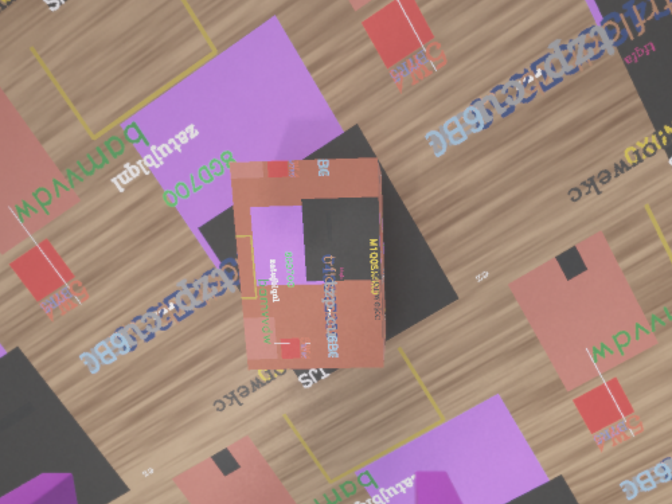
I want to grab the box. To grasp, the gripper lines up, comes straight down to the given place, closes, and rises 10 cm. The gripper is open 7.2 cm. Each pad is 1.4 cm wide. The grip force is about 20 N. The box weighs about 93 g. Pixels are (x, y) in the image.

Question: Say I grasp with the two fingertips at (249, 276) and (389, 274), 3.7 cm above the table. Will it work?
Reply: Yes.
